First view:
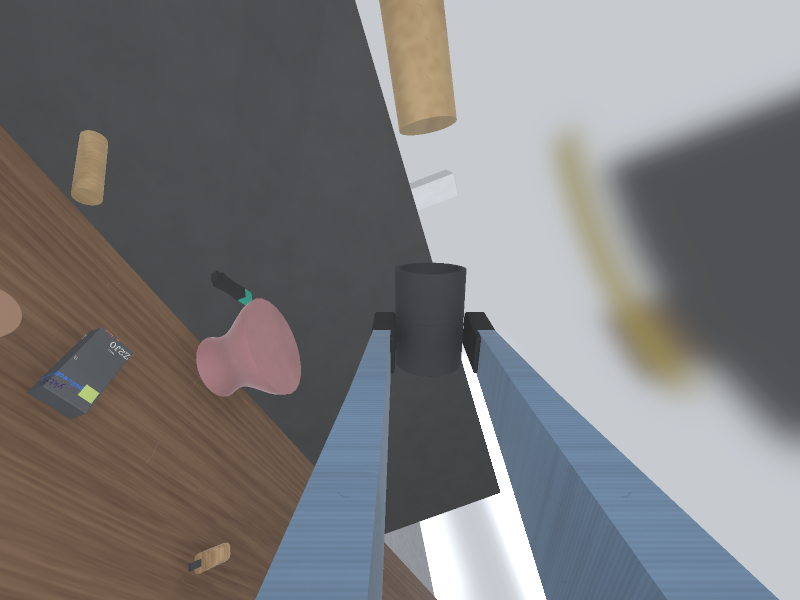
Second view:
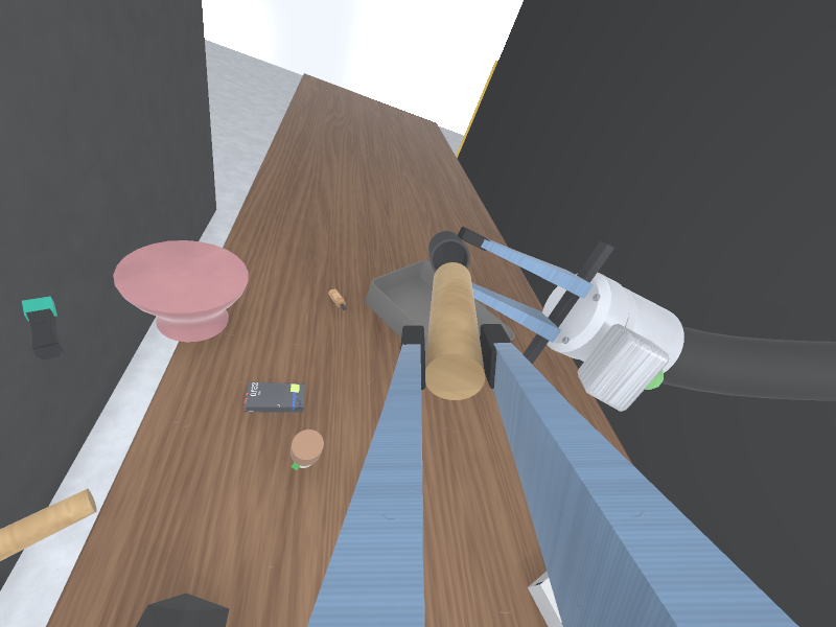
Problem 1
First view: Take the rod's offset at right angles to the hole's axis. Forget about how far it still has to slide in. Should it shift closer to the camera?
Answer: Yes
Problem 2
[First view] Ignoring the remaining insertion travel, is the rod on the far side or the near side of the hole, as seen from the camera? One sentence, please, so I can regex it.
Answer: It is on the far side.
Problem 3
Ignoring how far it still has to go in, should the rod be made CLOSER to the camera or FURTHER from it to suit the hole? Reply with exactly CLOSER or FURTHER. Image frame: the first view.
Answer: CLOSER
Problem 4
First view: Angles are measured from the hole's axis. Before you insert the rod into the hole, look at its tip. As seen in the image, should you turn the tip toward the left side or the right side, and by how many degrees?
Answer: The left side, 10 degrees
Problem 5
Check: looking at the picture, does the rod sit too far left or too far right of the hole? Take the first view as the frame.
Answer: Too far left
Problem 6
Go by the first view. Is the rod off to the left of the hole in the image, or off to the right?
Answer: It's off to the left.
